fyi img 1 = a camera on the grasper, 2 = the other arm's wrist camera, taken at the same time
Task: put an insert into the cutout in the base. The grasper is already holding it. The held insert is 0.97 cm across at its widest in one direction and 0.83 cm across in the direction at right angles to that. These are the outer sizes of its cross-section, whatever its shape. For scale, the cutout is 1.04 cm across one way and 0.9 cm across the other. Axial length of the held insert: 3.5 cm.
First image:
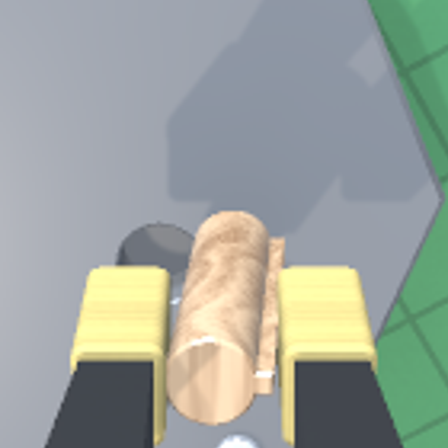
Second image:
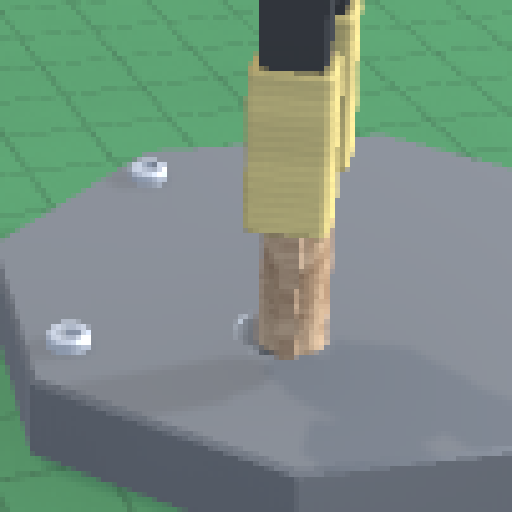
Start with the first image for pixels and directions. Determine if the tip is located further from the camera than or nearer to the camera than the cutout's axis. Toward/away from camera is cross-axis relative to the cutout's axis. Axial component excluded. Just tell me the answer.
Nearer
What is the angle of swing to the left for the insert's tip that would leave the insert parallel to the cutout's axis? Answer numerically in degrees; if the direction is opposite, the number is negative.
+3
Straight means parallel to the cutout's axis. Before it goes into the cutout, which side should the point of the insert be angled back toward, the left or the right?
It should be angled back toward the left.
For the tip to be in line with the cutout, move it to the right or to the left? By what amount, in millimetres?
Left, 8 mm
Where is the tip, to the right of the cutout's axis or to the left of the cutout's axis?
Right
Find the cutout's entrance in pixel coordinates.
(159,264)
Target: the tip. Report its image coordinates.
(233,246)
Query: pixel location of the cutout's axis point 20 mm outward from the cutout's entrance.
(152,335)
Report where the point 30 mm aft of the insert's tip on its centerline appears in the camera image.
(214,359)
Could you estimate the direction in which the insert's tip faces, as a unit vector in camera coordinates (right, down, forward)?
[0.06, -0.33, 0.94]
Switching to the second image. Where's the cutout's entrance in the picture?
(273,329)
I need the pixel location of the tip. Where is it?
(291,341)
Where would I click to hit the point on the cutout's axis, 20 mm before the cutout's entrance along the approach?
(279,180)
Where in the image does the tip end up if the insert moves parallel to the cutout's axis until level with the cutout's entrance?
(290,364)
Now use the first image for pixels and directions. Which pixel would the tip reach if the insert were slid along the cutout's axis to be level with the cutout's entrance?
(232,236)
